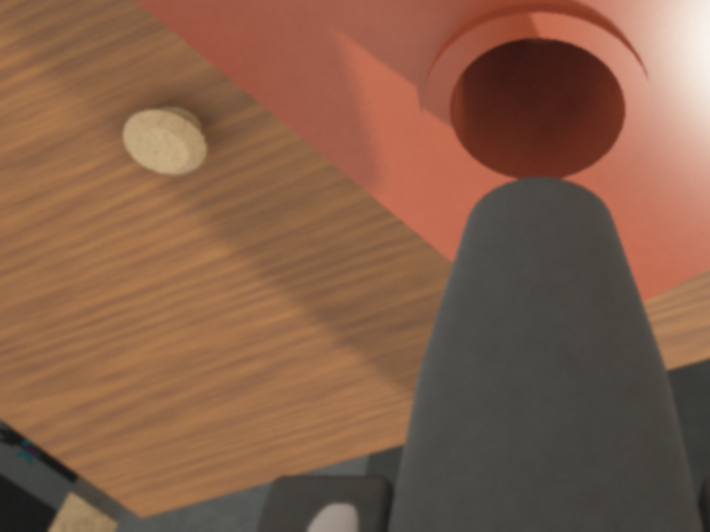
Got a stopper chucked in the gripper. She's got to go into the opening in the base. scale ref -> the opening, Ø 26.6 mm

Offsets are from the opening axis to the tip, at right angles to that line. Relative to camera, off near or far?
Far
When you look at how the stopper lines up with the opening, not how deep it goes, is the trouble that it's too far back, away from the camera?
Yes
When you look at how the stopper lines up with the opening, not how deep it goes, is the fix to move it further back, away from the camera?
No
